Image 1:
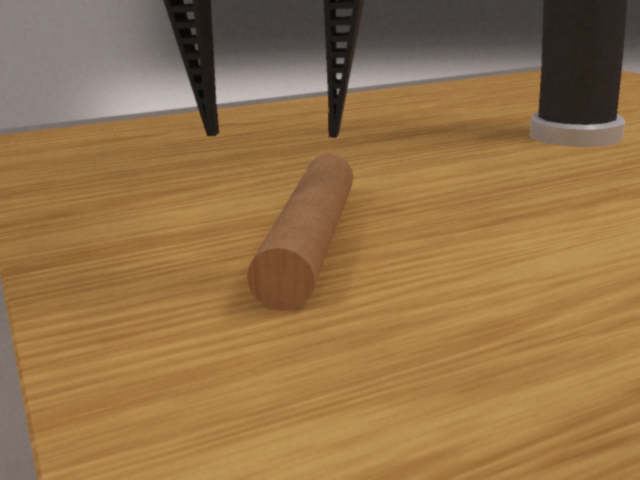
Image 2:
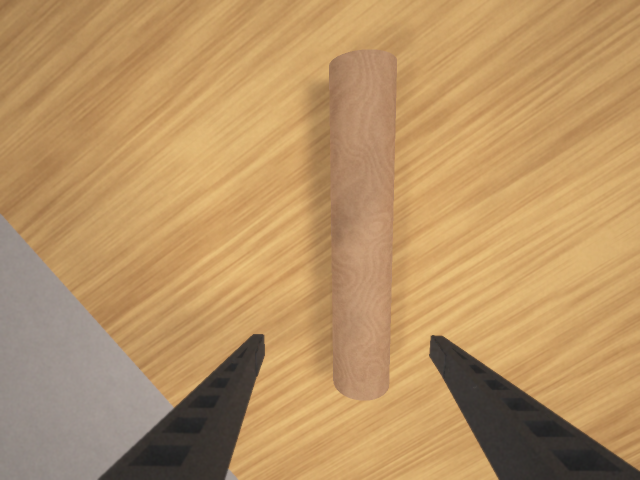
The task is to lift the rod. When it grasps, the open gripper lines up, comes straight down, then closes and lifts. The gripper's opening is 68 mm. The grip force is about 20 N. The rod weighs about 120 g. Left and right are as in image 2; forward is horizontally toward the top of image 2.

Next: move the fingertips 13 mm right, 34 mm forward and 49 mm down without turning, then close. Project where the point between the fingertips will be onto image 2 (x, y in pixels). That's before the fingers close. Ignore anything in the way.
[364, 242]

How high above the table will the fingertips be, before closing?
33 mm

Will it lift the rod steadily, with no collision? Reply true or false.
false

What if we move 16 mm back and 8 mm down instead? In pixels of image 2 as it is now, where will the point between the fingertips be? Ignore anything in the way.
[345, 369]

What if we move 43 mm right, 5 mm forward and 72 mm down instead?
[403, 279]
